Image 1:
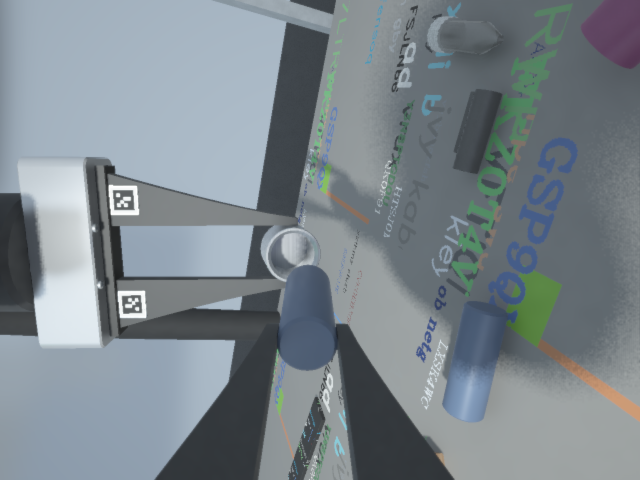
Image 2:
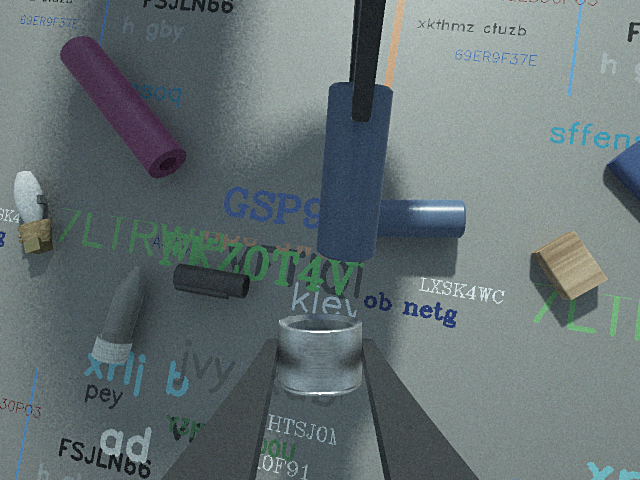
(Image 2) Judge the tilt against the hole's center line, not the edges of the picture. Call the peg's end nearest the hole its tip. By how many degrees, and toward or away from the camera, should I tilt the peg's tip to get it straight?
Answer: 13 degrees, toward the camera.

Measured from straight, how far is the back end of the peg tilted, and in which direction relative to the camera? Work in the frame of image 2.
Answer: 13°, toward the camera

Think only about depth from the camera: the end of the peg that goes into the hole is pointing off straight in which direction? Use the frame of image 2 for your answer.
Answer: Away from the camera

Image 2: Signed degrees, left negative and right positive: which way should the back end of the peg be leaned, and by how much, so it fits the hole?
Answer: -5°

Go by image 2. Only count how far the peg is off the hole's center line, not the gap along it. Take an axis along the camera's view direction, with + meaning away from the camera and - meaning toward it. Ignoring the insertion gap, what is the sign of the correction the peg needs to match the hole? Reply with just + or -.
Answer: -

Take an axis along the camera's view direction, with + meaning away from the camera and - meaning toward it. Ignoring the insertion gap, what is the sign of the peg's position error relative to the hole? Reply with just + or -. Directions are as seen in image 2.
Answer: +

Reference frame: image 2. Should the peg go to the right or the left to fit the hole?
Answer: It should go to the left.

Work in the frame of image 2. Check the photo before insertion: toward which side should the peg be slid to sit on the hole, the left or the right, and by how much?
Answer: The left, 10.3 mm

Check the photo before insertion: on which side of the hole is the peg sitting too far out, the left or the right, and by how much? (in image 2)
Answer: The right, 10.3 mm
